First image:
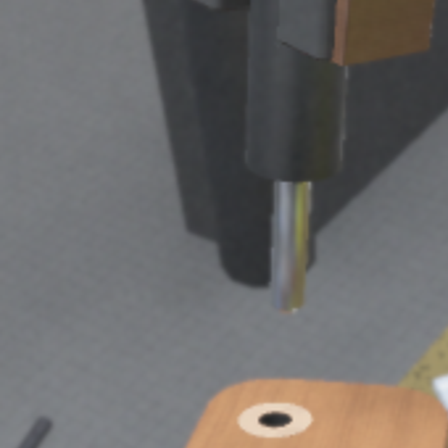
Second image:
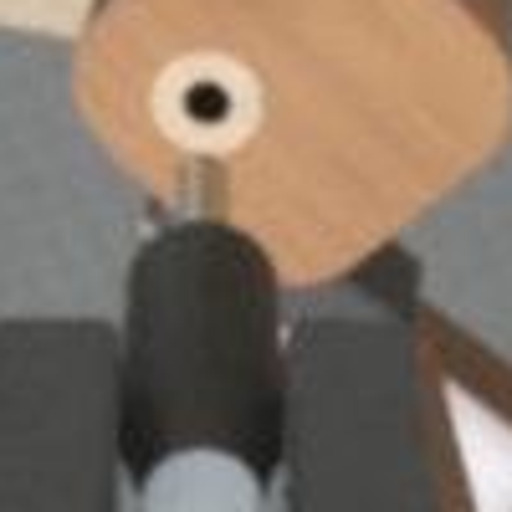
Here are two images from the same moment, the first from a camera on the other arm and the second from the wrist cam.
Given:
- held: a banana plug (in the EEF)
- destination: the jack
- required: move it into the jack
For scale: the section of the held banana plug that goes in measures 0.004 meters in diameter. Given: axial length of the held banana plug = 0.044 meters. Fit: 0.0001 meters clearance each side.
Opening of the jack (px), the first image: [275, 419]
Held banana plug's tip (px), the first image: [286, 306]
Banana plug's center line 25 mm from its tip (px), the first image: [296, 103]
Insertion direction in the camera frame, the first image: [0.01, 0.92, 0.40]
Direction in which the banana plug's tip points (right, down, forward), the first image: [-0.05, 0.88, 0.48]
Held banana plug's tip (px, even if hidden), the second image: [202, 172]
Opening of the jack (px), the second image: [207, 102]
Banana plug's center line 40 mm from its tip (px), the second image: [201, 461]
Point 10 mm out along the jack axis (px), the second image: [193, 156]
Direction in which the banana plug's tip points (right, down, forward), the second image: [0.02, -0.35, 0.94]
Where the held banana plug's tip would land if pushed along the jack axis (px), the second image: [222, 90]
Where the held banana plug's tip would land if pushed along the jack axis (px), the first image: [289, 420]
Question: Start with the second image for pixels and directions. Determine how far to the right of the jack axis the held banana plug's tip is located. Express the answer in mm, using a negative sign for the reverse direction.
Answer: 1.0
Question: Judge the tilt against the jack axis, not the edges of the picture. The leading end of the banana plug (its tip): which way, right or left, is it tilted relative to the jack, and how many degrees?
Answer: Left, 6°
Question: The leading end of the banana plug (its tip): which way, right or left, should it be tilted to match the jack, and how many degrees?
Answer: Right, 6°
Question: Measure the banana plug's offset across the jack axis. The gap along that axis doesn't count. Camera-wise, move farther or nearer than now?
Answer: Farther
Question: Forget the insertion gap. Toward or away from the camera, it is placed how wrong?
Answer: Too much toward the camera
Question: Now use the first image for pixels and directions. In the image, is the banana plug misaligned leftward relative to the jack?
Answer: No
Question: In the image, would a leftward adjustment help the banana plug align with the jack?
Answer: Yes
